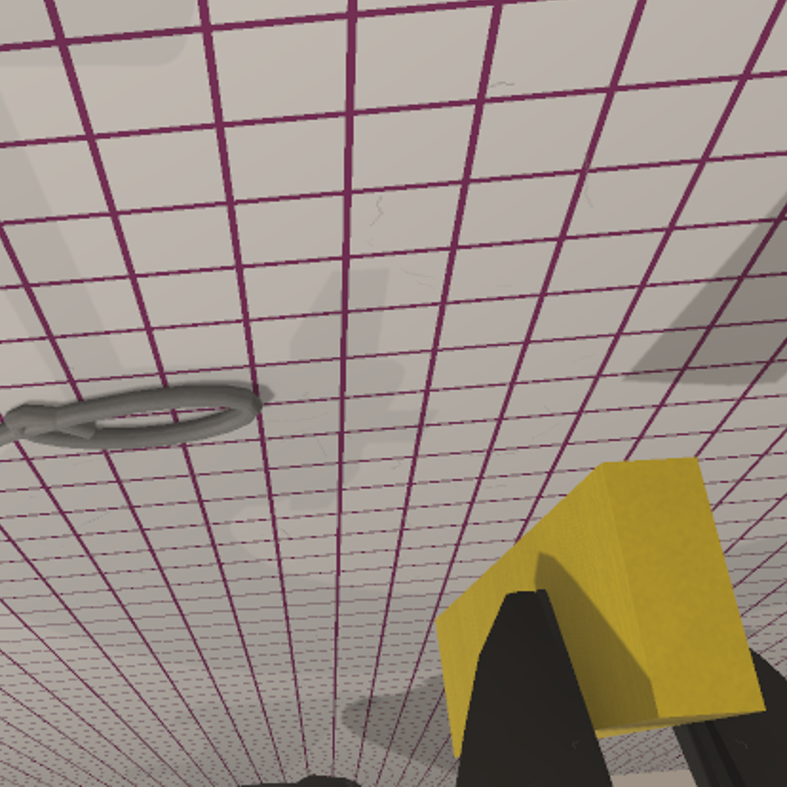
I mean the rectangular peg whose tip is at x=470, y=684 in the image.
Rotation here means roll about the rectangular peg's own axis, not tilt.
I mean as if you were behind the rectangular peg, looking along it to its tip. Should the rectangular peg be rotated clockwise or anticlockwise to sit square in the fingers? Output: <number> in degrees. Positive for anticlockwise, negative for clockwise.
-4
